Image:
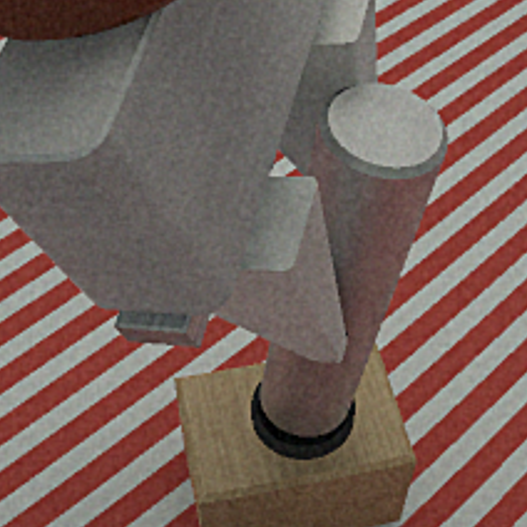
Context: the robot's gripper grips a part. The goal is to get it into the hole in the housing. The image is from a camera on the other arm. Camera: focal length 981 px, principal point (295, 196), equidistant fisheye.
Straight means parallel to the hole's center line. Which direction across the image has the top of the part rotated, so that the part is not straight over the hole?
Right
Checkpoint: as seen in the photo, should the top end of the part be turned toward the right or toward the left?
left
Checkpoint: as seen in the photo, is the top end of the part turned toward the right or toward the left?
right
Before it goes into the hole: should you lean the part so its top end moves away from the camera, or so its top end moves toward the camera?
away
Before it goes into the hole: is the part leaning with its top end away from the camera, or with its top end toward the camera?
toward
